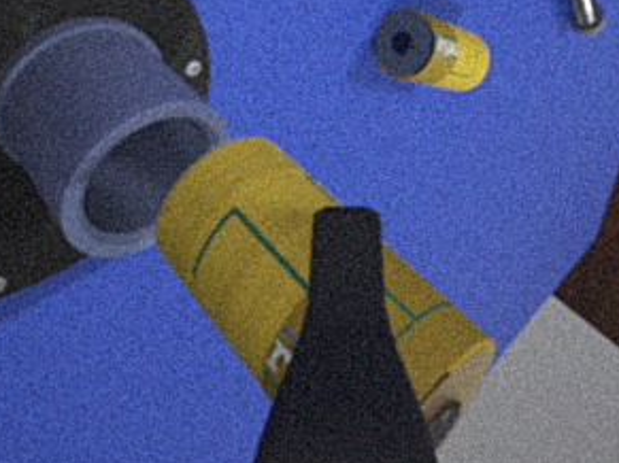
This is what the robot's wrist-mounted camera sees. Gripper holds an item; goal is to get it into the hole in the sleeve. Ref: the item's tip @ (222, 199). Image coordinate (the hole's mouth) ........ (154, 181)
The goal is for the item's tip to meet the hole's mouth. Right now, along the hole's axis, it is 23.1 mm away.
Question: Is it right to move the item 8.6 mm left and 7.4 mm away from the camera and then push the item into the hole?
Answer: Yes. It's already straight, so go ahead.
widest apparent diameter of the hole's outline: 147 px
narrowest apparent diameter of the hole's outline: 87 px
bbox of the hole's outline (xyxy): [87, 123, 213, 238]
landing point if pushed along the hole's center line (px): (170, 142)
